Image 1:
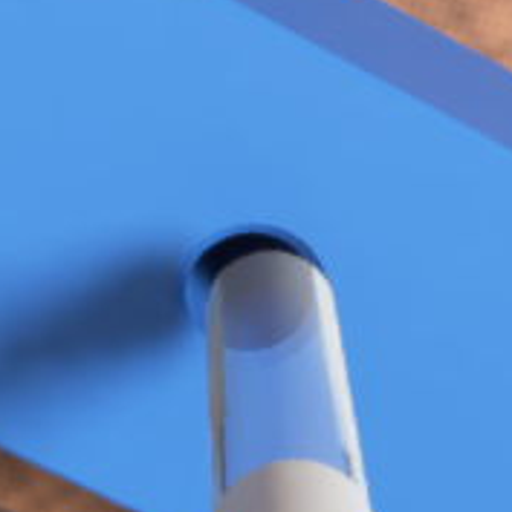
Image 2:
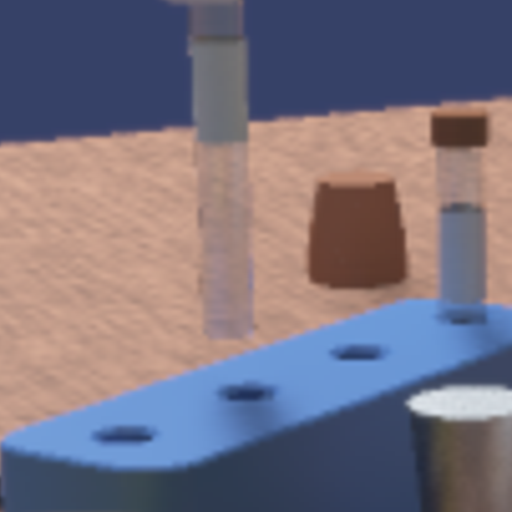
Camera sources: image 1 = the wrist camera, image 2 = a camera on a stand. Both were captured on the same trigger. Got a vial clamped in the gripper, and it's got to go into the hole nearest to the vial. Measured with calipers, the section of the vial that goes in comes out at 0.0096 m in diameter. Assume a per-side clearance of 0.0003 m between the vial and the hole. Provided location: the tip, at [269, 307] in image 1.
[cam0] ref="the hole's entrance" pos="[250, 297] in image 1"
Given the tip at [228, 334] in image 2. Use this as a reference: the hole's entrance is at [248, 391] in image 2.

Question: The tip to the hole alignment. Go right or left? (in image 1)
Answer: left
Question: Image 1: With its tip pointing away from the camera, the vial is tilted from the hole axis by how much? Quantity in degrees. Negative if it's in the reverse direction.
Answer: 1
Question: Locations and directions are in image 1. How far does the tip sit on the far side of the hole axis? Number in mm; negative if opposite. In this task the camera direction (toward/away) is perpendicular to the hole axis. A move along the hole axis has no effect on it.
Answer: -3.2
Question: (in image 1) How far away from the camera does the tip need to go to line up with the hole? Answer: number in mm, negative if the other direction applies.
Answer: 3.2
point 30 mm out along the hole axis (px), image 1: [278, 458]
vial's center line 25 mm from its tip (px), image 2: [223, 202]
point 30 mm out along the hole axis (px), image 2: [244, 232]
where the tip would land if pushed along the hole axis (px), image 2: [230, 391]
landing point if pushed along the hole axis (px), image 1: [259, 257]
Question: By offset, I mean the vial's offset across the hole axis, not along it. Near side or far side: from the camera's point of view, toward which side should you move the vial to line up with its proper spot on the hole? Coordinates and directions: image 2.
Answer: Near side
